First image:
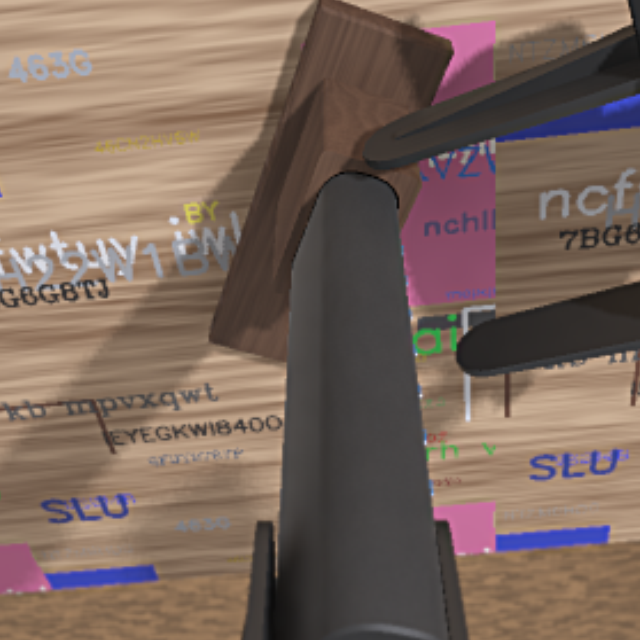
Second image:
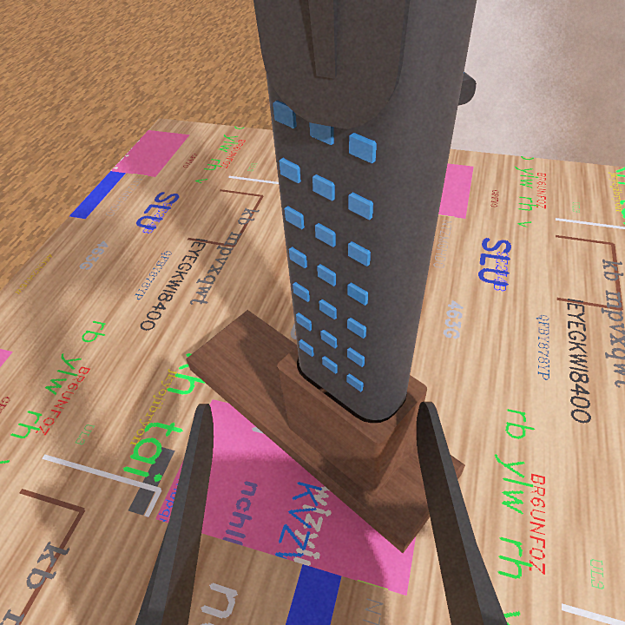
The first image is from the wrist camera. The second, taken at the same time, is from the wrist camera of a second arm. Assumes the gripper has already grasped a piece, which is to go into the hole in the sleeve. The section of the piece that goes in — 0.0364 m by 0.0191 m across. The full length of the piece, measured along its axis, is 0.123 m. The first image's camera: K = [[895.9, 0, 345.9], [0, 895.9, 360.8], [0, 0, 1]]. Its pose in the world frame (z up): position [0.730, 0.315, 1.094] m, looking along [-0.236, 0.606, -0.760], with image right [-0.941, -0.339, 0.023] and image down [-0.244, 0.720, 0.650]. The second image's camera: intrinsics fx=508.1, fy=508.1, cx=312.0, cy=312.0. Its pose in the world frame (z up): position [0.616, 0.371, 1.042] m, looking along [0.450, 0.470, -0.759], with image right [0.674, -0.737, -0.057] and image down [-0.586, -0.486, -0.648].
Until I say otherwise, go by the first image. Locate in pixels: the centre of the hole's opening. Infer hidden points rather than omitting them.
x=343, y=238
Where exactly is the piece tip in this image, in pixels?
x=342, y=238
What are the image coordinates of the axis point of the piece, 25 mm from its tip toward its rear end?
x=344, y=297
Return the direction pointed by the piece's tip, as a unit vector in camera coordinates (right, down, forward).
[-0.02, -0.64, 0.77]
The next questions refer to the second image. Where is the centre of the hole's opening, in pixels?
x=350, y=376
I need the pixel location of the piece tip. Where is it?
x=351, y=375
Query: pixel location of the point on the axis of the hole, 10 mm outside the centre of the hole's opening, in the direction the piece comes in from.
x=350, y=358
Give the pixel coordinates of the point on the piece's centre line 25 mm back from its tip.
x=352, y=326
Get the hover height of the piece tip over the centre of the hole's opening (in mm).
0.3
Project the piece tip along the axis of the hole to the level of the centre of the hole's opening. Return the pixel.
x=351, y=376
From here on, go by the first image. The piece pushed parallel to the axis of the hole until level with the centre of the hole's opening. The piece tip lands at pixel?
x=342, y=237
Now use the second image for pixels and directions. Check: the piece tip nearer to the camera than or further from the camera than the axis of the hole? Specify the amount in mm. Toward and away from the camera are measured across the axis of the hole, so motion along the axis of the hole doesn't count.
0.1 mm further
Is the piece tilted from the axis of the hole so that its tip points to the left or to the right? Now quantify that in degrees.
1° left
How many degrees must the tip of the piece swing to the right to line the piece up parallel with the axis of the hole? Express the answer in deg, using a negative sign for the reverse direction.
1
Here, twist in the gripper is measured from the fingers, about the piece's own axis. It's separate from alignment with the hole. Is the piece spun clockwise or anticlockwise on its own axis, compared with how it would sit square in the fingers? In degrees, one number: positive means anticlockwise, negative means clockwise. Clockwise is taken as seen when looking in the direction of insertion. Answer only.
-19
